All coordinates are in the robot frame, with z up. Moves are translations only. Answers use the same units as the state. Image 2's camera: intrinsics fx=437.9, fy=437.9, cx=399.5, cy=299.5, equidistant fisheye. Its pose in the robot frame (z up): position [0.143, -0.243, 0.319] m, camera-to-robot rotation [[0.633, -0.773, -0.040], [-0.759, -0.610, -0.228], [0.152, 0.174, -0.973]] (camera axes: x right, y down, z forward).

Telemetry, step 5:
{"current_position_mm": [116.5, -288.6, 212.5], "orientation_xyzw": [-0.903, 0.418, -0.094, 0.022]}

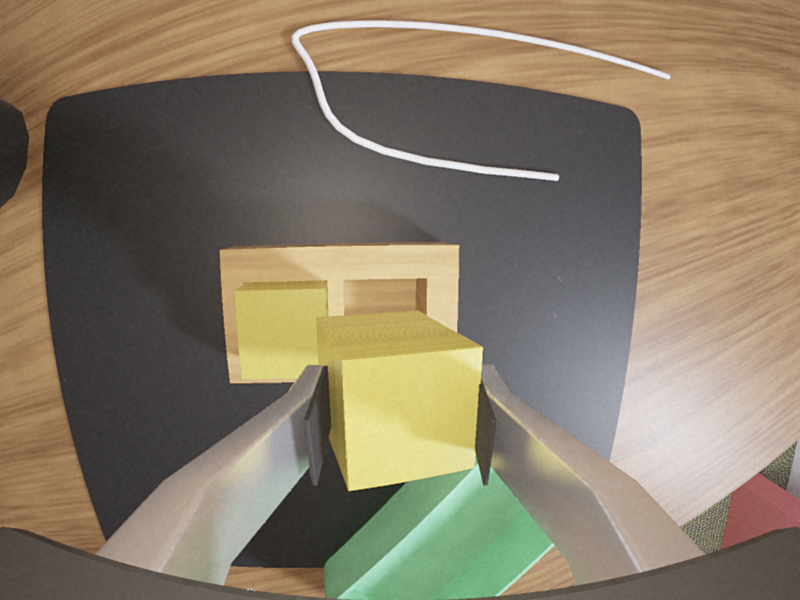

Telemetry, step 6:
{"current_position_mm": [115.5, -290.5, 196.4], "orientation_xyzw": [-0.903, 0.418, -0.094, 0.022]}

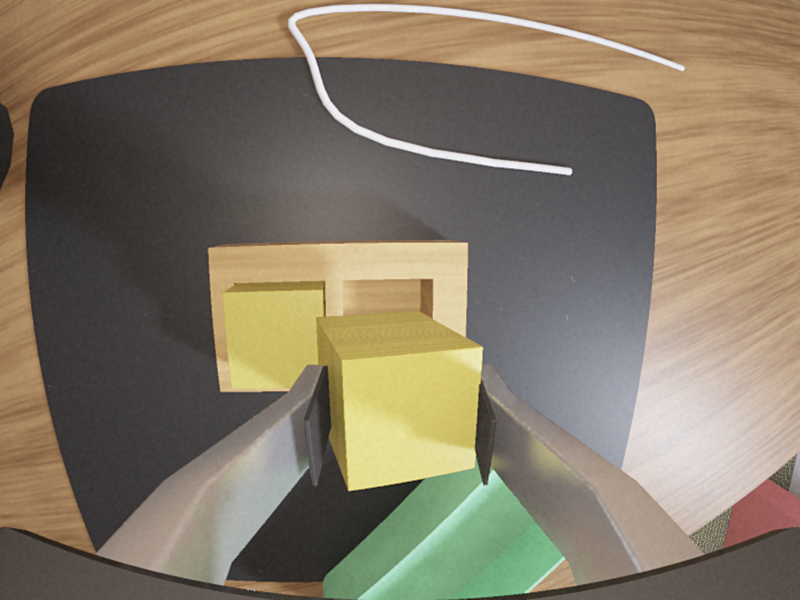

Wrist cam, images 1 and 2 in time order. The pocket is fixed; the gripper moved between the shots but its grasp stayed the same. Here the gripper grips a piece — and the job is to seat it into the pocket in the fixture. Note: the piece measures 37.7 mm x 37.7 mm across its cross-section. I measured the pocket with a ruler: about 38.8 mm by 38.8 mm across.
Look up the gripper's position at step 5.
[116.5, -288.6, 212.5]

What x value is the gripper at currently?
115.5 mm

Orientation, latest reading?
[-0.903, 0.418, -0.094, 0.022]

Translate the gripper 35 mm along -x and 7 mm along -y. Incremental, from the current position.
[-35.0, -7.0, 0.0]
